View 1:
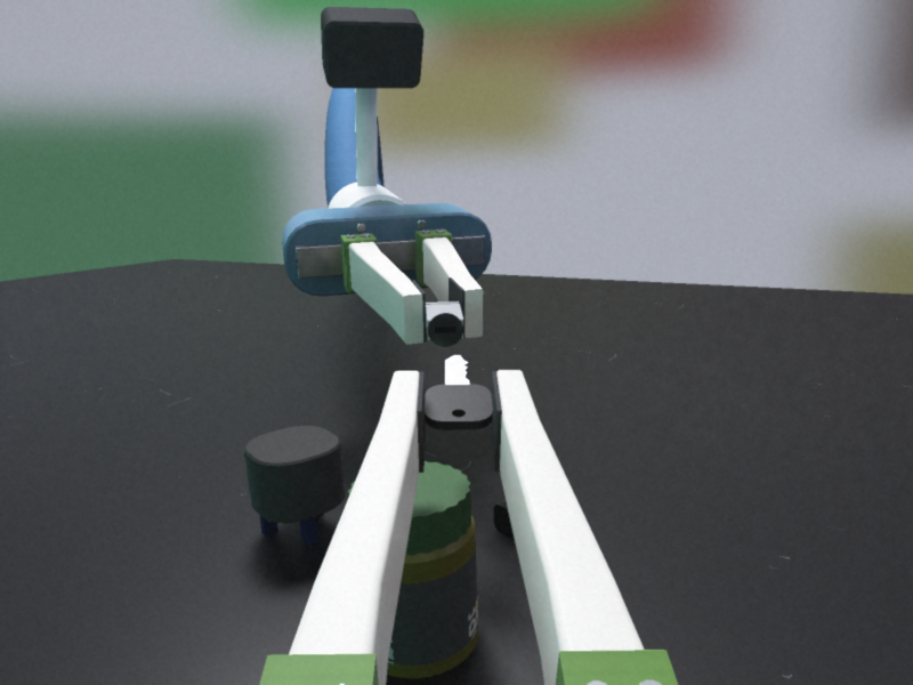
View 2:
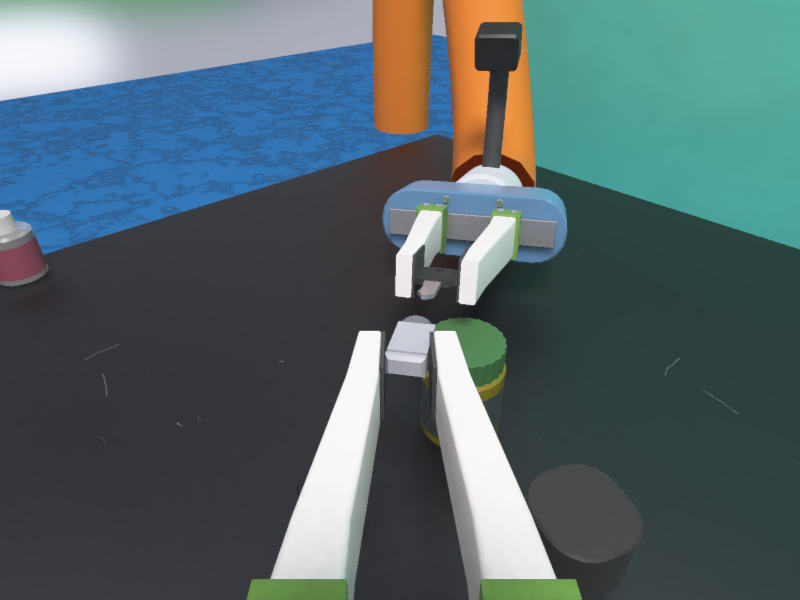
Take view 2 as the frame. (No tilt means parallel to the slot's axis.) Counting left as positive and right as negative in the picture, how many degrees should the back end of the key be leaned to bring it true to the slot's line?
5°
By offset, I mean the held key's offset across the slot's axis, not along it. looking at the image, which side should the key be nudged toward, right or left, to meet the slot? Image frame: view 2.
right
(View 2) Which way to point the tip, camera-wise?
Away from the camera.
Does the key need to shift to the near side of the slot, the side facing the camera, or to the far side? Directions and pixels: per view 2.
near
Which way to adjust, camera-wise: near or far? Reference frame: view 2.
Near.
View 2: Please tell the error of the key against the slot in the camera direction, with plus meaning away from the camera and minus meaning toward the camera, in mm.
+0.7 mm
